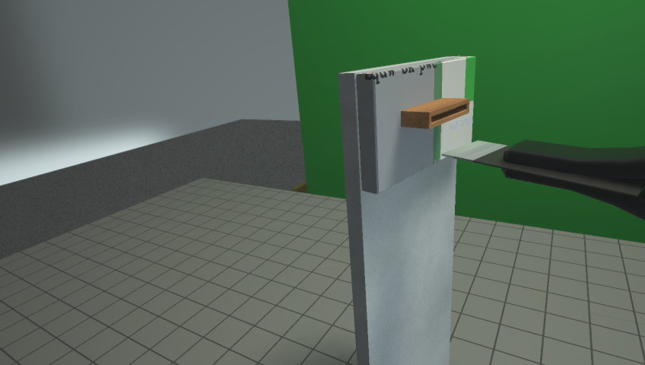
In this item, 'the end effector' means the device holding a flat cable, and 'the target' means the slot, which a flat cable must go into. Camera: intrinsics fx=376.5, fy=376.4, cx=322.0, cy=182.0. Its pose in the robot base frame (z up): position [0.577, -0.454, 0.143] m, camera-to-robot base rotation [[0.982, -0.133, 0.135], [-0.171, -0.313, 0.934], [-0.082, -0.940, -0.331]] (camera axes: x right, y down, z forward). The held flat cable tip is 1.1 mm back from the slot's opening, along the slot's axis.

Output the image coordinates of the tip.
(460, 147)
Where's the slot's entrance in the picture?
(450, 112)
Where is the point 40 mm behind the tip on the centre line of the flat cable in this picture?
(608, 176)
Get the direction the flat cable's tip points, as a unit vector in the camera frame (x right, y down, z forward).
[-0.67, -0.24, 0.71]
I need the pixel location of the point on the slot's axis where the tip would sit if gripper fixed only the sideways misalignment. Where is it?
(454, 112)
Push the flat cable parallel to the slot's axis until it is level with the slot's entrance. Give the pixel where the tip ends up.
(457, 147)
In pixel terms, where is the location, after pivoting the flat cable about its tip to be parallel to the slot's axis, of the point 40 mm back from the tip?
(613, 164)
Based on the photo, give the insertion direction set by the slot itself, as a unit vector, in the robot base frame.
[-0.60, 0.80, 0.00]
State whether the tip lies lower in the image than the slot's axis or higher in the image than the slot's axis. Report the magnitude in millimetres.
Lower, 10.6 mm
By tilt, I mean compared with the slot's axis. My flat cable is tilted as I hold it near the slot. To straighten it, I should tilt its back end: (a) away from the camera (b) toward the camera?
a
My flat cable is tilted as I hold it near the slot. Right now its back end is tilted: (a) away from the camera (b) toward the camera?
b
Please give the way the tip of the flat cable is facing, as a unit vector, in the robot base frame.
[-0.53, 0.85, 0.05]
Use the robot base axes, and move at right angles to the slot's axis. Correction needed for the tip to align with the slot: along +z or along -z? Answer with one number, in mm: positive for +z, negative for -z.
12.2
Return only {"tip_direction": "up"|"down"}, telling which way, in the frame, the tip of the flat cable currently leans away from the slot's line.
{"tip_direction": "up"}
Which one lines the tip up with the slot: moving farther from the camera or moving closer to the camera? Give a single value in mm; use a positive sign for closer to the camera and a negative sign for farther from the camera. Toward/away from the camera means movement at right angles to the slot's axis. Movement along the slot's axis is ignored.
8.2
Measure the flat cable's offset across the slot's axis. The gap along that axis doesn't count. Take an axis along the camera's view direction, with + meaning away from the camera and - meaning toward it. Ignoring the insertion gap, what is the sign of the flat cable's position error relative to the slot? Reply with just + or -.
+
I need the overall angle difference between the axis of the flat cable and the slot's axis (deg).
6 degrees
